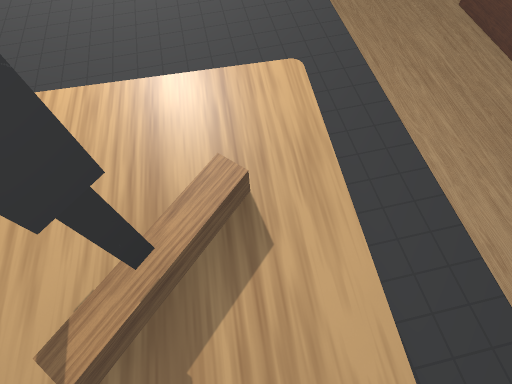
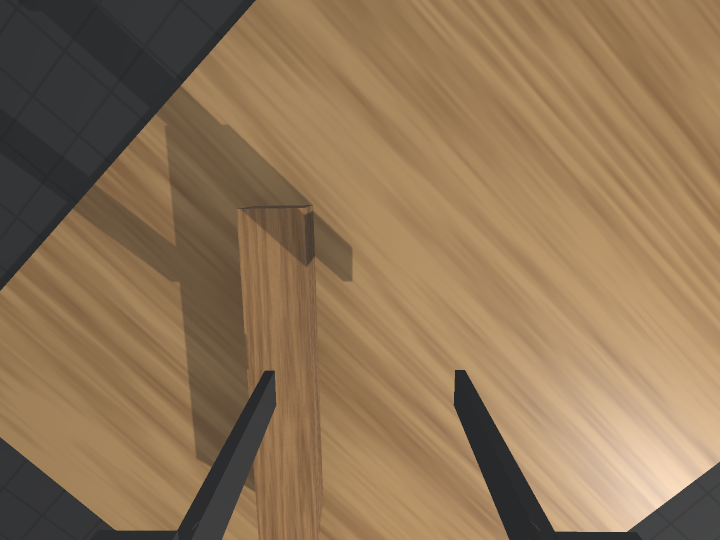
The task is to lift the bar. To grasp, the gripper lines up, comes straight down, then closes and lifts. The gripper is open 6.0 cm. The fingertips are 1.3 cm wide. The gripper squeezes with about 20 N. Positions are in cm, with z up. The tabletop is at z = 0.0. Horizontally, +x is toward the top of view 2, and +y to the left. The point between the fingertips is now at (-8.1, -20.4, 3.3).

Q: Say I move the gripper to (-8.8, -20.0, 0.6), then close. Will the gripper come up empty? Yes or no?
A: Yes

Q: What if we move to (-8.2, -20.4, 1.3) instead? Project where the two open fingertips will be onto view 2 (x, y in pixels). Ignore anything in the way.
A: (286, 364) and (442, 364)

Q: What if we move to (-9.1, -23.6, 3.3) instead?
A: (372, 415) and (549, 415)

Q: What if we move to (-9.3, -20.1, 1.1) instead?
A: (281, 388) and (434, 388)

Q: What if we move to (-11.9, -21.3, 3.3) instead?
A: (306, 486) and (476, 487)

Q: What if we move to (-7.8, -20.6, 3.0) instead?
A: (283, 374) and (459, 374)

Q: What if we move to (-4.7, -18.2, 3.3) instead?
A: (205, 287) and (391, 286)
